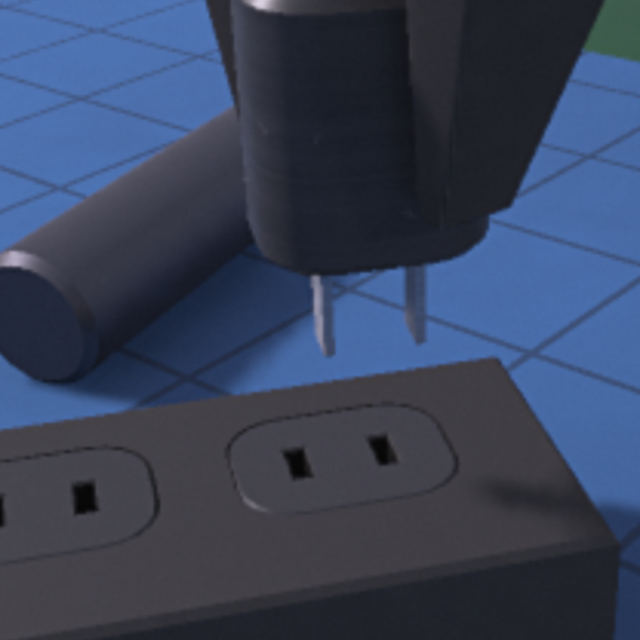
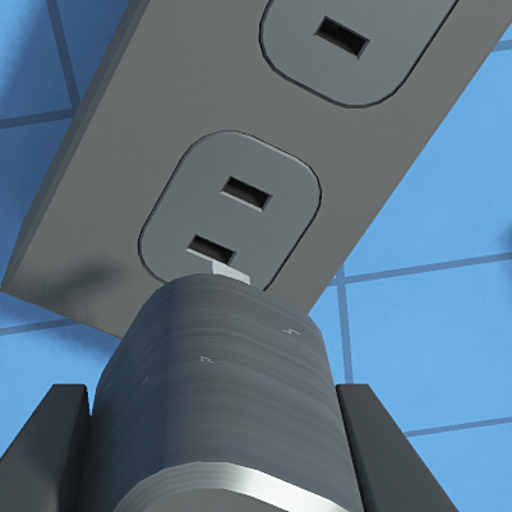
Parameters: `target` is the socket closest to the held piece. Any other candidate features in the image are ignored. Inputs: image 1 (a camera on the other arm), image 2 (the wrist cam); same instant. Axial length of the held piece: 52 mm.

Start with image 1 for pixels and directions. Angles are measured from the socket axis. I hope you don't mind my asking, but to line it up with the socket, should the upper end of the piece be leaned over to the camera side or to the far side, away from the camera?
Far side
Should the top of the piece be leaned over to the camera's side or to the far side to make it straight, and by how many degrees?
To the far side, 2 degrees.
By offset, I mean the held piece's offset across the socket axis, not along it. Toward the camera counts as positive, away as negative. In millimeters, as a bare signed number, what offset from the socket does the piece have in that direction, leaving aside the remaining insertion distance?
1.8
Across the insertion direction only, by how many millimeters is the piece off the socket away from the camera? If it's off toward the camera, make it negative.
-1.8 mm
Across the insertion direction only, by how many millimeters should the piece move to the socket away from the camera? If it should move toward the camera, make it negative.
+1.8 mm
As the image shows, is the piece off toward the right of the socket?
Yes
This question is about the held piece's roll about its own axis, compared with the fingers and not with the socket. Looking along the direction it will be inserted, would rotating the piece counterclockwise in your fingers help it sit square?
Yes
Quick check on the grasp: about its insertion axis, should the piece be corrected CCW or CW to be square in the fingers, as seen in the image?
CCW
